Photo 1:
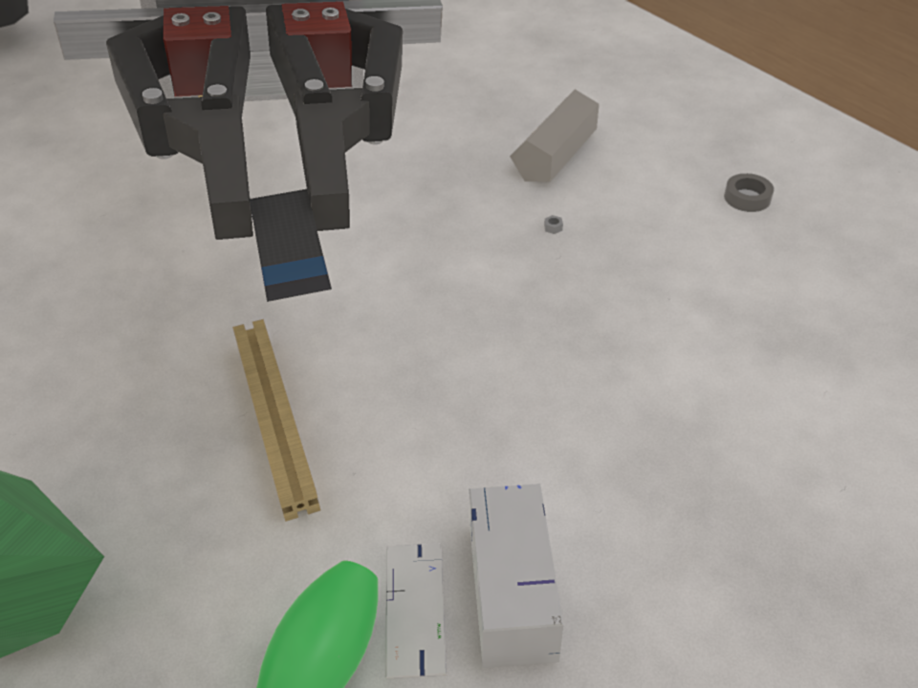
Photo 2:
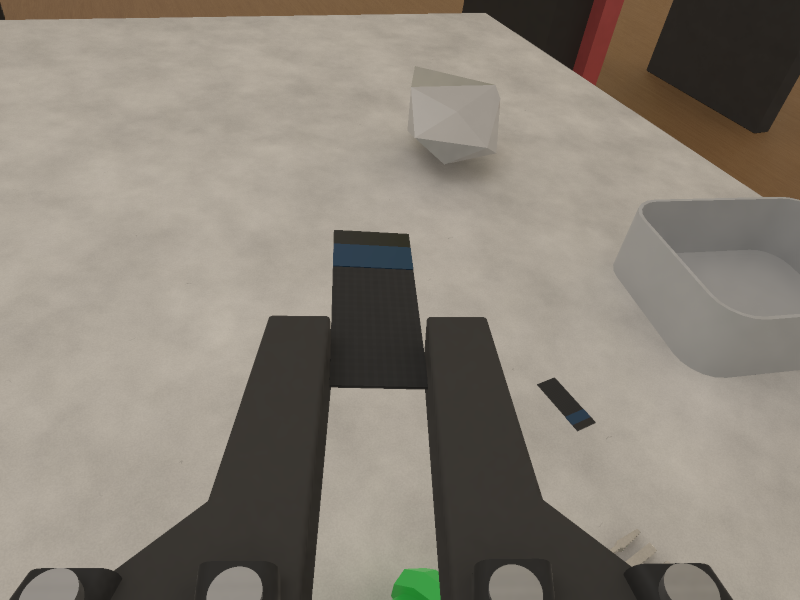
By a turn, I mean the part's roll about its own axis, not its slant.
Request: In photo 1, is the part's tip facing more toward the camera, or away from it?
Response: Toward
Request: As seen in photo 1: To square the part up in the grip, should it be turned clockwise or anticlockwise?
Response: Clockwise
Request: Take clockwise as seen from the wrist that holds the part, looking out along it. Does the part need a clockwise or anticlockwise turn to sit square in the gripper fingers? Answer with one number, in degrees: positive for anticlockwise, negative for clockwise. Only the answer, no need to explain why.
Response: 5
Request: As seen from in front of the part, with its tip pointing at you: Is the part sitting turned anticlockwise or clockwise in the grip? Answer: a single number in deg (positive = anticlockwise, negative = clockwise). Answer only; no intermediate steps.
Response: 5
